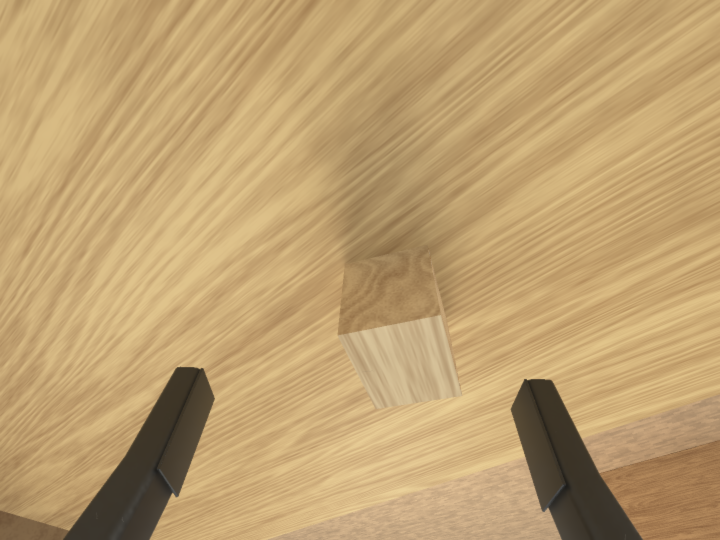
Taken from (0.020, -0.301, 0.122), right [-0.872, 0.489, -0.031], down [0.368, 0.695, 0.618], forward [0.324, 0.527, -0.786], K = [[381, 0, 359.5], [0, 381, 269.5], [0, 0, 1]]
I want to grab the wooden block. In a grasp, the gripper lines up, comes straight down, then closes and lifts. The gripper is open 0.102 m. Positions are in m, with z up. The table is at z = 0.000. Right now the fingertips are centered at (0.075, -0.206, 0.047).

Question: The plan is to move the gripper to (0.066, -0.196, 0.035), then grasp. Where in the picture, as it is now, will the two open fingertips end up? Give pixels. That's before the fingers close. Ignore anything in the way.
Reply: (258, 363) and (540, 373)

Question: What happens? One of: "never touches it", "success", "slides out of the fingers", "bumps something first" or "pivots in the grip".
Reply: success
